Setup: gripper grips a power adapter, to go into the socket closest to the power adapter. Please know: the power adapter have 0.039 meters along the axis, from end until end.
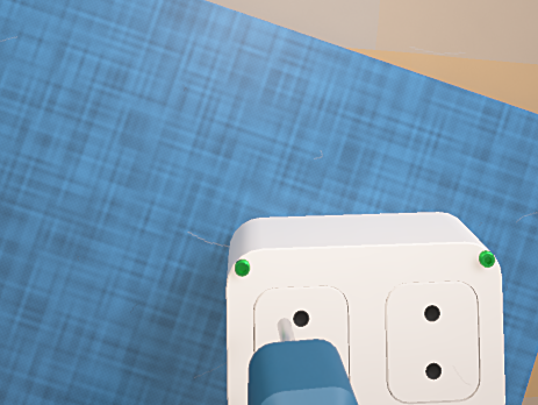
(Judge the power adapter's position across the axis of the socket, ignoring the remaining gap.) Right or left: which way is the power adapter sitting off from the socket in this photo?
left
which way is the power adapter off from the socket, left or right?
left
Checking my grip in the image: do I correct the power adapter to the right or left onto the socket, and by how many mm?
Right, 6 mm
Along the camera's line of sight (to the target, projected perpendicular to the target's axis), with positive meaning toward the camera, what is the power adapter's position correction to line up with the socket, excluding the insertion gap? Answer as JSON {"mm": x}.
{"mm": -7}
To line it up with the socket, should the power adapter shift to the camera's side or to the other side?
the other side
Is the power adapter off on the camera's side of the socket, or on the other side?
the camera's side
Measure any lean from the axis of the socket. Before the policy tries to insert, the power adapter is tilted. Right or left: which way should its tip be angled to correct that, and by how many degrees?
Right, 4.6 degrees
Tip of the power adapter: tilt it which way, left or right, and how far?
4.6° to the right
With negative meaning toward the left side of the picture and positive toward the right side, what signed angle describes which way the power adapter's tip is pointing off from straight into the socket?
-4.6°
